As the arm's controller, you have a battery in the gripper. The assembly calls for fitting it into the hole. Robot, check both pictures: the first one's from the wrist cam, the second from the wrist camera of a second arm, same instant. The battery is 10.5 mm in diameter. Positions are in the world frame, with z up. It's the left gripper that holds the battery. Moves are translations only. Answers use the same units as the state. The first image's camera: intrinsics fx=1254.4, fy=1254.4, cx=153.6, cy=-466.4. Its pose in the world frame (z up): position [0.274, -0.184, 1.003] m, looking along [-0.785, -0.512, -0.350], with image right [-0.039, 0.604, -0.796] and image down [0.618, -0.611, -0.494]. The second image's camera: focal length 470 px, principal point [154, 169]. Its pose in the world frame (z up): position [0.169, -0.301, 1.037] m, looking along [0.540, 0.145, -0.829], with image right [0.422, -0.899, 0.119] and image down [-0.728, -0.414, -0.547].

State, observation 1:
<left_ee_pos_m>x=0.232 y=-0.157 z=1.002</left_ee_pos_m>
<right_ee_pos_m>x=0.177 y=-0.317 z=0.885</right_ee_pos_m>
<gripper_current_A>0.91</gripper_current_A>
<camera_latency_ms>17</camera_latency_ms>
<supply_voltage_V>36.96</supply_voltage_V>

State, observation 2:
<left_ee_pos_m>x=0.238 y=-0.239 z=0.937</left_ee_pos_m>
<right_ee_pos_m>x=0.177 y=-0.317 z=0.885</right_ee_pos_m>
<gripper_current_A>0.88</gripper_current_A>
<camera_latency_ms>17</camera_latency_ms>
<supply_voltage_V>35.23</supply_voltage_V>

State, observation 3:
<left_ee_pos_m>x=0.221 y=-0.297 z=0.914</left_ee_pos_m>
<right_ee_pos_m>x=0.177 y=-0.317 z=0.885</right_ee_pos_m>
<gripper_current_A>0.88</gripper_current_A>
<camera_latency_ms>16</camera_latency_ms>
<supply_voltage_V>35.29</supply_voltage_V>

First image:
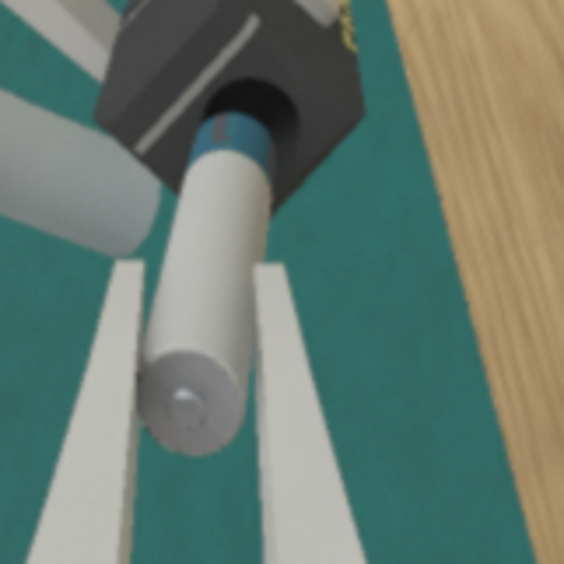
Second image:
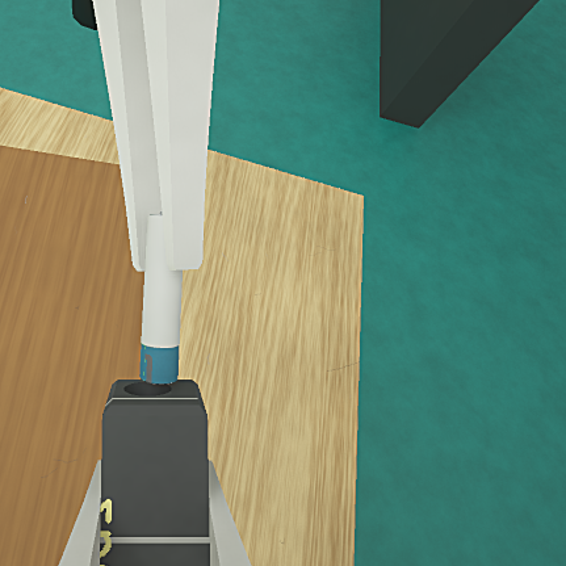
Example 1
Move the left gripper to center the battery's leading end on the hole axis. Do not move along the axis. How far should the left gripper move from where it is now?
x=-0.001 y=0.003 z=-0.001
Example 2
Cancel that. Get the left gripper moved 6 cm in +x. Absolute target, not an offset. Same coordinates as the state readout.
x=0.281 y=-0.297 z=0.914
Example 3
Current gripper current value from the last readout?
0.88 A
